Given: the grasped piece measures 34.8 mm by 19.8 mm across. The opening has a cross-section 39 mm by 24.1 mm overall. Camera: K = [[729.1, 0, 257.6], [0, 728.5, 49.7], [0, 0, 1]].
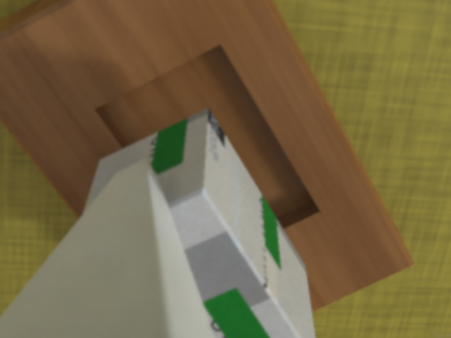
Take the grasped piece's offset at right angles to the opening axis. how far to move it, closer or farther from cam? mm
closer, 3.6 mm
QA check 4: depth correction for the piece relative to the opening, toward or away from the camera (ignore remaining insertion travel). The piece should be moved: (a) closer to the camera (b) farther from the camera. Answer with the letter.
a
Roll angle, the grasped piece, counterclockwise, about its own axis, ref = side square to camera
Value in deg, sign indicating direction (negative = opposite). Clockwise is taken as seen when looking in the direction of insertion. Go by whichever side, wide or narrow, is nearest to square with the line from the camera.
31
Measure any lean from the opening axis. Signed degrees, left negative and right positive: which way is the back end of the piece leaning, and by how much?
-4°
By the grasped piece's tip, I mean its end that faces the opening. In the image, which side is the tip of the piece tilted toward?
Right
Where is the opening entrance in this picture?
x=213, y=163
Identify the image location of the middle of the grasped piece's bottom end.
x=206, y=213
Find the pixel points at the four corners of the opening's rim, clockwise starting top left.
x=94, y=109, x=220, y=44, x=320, y=211, x=206, y=266
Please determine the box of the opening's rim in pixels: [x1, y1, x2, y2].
[94, 44, 320, 266]
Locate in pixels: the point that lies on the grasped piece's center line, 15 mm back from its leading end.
x=203, y=273
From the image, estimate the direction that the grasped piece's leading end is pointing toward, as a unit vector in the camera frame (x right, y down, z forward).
[-0.03, -0.39, 0.92]
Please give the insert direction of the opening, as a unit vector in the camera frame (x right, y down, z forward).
[-0.10, -0.40, 0.91]
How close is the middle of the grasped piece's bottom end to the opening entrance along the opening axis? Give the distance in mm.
9.5 mm
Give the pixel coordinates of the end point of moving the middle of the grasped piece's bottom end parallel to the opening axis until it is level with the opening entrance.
x=204, y=181
